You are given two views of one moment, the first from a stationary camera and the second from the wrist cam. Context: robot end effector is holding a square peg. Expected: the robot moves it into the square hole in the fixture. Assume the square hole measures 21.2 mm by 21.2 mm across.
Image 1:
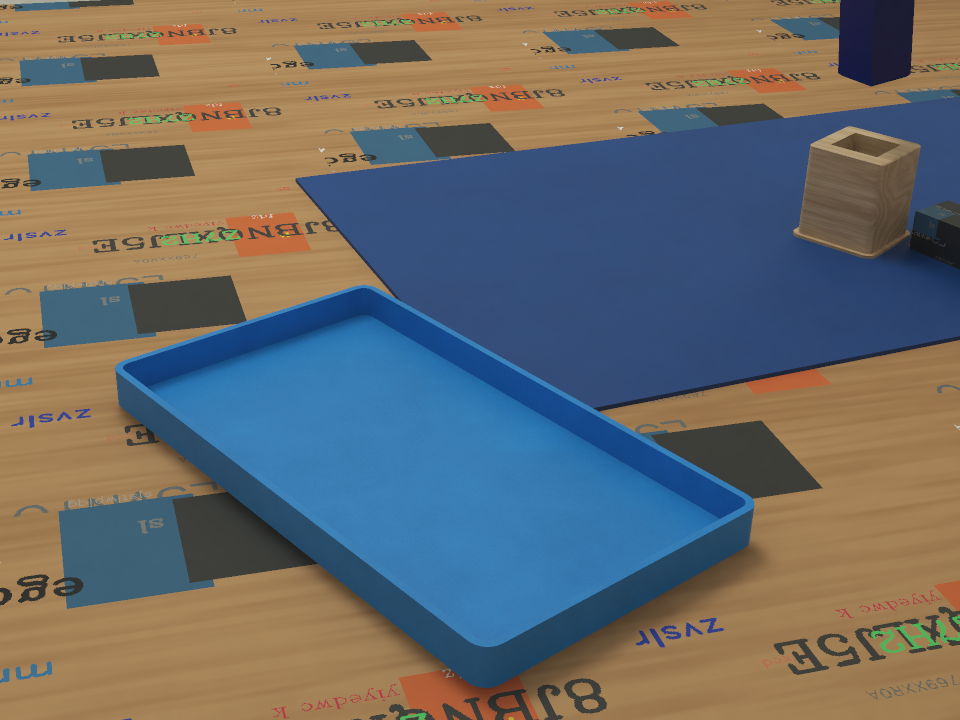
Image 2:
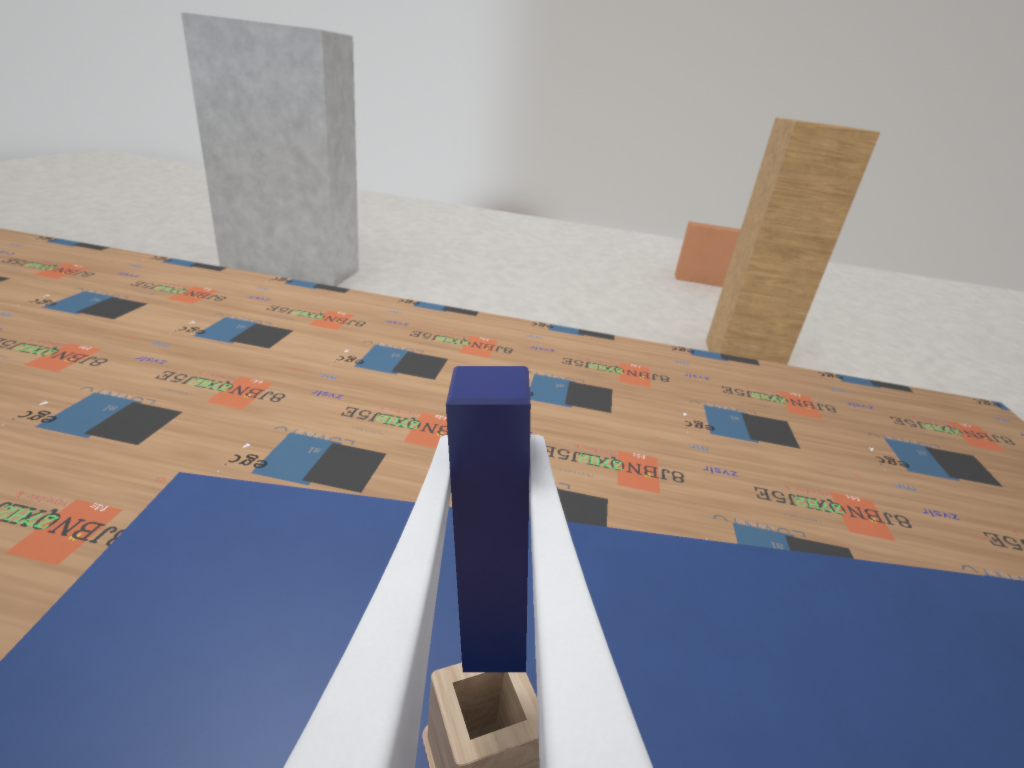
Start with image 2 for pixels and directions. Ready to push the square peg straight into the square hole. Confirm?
Not yet. Tilt the square peg's rear end 7° right, pivoting on its tip. Turn it 22° counterclockwise, as seen from its rear end. Shift the square peg 1 mm right and 1 mm towards the camera. Then guide it straight in.

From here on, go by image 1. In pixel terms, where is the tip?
(873,76)

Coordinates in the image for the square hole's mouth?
(865,144)

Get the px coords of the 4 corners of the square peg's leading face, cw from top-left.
(842,75), (876,66), (906,76), (871,86)

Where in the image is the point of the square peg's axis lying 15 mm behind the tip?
(875,40)

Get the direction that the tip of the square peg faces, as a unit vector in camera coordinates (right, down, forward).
[0.09, 0.87, 0.48]

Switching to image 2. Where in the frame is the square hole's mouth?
(488,700)

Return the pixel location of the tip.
(495,646)

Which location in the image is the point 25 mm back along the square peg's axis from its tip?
(494,594)

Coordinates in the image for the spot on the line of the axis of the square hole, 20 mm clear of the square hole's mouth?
(494,666)

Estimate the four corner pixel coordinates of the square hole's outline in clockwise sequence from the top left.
(452,682), (505,666), (527,719), (470,740)

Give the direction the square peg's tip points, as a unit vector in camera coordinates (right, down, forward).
[0.00, 0.89, 0.46]

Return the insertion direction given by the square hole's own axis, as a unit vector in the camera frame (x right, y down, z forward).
[-0.11, 0.87, 0.49]

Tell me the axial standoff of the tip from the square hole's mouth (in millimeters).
29

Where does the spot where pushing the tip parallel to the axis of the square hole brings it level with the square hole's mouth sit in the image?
(487,697)

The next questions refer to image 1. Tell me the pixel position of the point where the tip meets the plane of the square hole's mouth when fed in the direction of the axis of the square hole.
(863,144)

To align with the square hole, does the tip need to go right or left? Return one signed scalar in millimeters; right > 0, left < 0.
1

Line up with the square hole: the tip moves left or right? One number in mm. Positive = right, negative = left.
1
